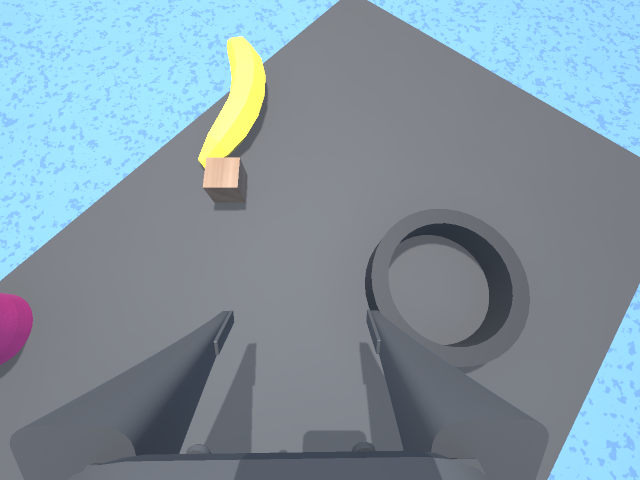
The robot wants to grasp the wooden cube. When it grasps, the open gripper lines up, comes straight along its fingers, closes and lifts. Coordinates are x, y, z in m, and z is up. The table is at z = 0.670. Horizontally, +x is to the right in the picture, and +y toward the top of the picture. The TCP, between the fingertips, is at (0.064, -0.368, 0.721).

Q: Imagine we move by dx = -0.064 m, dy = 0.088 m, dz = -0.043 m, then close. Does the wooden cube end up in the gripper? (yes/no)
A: yes

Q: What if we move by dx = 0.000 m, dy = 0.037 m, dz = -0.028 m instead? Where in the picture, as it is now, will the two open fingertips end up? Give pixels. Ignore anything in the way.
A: (251, 257) and (355, 257)

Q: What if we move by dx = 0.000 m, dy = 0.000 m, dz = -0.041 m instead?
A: (251, 319) and (355, 318)

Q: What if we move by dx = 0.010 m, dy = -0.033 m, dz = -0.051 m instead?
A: (266, 374) and (370, 373)

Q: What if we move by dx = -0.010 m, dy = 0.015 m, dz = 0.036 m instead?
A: (184, 271) and (354, 270)
